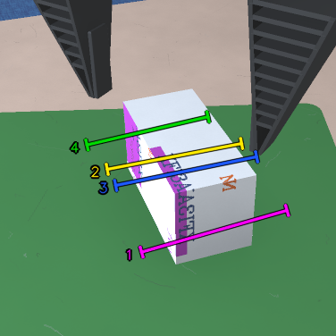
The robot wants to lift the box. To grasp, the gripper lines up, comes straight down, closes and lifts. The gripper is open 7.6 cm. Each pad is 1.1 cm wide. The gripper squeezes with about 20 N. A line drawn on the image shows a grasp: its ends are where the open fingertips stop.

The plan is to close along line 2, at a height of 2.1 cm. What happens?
It's held firmly, and lifts cleanly.
